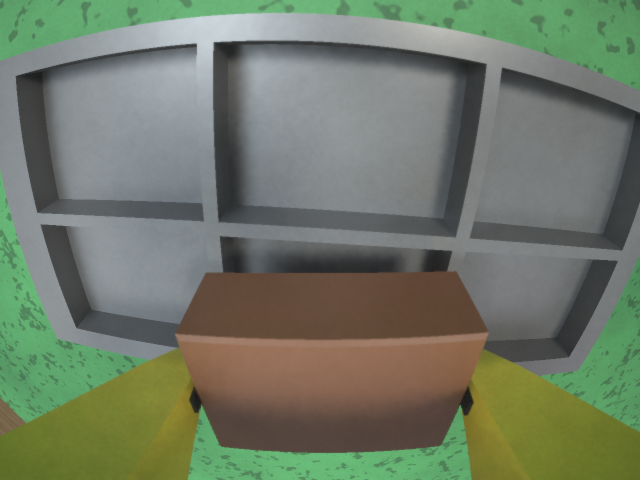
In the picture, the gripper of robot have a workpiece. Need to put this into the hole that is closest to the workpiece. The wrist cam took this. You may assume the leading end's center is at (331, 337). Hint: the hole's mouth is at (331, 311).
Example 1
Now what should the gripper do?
Turn the workpiece 4 degrees clockwise, as seen from its back end. Then slide it straight in.
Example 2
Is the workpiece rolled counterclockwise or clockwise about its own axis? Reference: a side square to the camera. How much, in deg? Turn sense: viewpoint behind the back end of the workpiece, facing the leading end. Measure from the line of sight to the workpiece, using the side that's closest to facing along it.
1 degree clockwise
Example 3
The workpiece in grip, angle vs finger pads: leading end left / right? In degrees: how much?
1 degree left
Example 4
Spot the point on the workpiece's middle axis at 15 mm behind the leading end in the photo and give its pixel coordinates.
(331, 387)
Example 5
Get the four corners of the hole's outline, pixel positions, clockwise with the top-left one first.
(219, 236), (452, 250), (418, 365), (233, 355)
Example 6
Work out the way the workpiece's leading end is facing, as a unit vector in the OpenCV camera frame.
[0.02, -0.46, 0.89]
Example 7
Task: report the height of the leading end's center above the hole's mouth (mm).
10.1
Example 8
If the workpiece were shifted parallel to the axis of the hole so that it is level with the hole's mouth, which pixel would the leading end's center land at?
(331, 310)
